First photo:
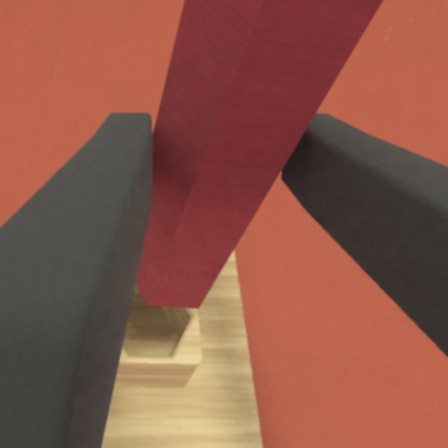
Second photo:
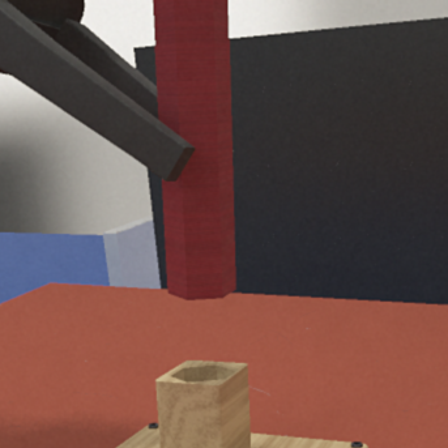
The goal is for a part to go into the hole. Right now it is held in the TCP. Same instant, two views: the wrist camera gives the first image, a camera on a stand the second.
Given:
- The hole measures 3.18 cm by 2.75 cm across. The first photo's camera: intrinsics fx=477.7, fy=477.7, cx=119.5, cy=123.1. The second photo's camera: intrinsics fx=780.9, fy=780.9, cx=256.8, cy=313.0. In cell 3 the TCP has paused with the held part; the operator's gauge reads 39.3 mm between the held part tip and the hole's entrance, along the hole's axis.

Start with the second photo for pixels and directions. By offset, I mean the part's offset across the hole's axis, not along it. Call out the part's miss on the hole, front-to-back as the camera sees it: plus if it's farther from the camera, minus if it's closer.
-6 mm
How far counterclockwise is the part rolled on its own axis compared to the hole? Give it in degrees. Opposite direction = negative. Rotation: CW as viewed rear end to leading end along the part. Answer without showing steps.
-1
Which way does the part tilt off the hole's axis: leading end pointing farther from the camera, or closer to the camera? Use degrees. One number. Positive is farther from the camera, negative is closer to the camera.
+6
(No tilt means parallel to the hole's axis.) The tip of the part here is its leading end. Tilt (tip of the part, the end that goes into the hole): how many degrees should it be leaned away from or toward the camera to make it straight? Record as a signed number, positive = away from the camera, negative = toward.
-6°
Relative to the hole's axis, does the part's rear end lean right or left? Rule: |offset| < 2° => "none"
none
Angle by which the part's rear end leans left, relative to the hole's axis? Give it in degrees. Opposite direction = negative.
-1
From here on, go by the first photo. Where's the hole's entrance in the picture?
(149, 316)
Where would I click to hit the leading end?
(171, 264)
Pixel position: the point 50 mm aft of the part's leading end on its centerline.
(209, 171)
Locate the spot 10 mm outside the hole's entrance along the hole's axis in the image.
(151, 307)
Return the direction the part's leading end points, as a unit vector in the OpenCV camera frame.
[-0.10, 0.66, 0.74]
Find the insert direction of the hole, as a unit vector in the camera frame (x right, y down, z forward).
[-0.02, 0.63, 0.78]
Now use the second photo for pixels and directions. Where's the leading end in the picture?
(202, 291)
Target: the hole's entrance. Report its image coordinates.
(202, 372)
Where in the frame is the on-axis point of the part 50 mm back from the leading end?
(197, 179)
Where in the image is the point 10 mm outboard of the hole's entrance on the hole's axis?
(201, 351)
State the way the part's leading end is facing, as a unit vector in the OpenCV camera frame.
[0.02, 0.95, 0.30]
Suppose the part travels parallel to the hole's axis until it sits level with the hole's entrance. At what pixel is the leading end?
(206, 375)
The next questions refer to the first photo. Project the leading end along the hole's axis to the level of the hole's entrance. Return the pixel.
(160, 305)
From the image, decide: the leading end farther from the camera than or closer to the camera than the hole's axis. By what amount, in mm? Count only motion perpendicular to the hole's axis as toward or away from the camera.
farther, 5 mm
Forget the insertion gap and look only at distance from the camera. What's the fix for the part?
Move it toward the camera.
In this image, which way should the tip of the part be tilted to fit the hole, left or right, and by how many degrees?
Right, 4 degrees
